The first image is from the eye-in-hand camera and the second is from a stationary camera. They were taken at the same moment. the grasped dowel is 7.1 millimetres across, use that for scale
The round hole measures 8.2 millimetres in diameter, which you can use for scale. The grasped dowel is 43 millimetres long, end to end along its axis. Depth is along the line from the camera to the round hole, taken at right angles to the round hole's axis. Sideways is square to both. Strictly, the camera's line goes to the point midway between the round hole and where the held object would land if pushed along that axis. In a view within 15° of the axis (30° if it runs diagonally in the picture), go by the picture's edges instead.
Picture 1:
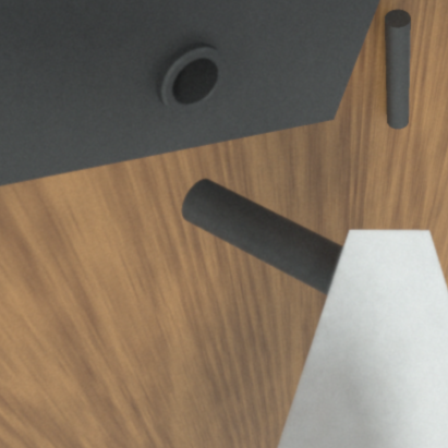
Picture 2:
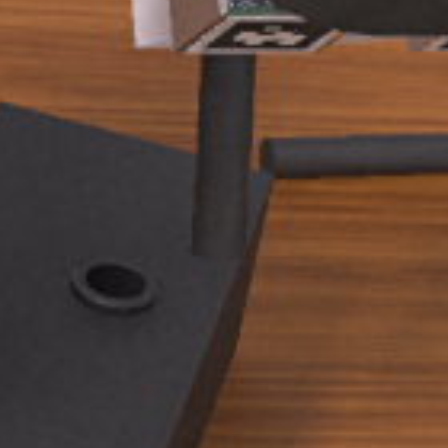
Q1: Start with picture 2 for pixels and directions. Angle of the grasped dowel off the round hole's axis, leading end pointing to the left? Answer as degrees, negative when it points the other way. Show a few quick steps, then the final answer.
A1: Leading end at (218, 252)
20 mm back along its center line: (226, 104)
If it were straight, that would be at (246, 122)
The difference has a component of 22.7 px to the left
At about 7.9 px/mm, that's 22.7 / 7.9 = 2.9 mm
Its rear end leans asin(2.9 / 20) = 8° that way, so its leading end points to the right
=> -8
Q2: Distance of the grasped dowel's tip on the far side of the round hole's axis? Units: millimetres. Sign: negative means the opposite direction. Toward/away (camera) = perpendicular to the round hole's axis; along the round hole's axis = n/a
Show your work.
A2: Picture 2: leading end at (218, 252), round hole at (116, 279)
Picture 1: leading end at (198, 200), round hole at (196, 82)
Let g be the gap along the axis, d the offset away from picture 2's camera, and s the offset to the right in picture 2
s ≈ 12.5 mm
In picture 2 it looks 6.0 mm out along the axis: 0.83 g + 0.56 d - 0.01 s = 6.0
In picture 1 it looks 13.0 mm across the axis (down is positive): -0.71 d + 0.7 s = 13.0
Solving: g = 11.4 mm, d = -6.0 mm
=> -6.0
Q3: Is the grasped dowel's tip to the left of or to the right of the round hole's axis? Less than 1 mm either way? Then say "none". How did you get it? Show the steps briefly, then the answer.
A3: Leading end at (218, 252), round hole at (116, 279)
Gap along the axis ≈ 11.5 mm
Pushed straight in, it lands at (203, 323)
Its miss has a component of 94.0 px to the right
Scale that way ≈ 7.54 px/mm
Offset = 94.0 / 7.54 = 12.5 mm
=> Right
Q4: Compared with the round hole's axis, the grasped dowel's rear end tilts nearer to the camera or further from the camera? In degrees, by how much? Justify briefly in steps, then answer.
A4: If it were straight, the grasped dowel would be seen about 57° from end-on
It's seen about 70° from end-on
Its rear end leans 70 - 57 = 13° further from the camera, so its leading end points nearer to the camera
=> 13° further
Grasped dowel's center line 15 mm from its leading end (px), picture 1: (278, 241)
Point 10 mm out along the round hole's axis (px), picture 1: (236, 118)
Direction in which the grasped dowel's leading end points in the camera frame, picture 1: [-0.86, -0.40, 0.31]
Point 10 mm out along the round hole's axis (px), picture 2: (128, 218)
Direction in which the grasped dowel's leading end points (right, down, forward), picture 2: [-0.05, 0.95, 0.30]
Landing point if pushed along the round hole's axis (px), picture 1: (155, 156)
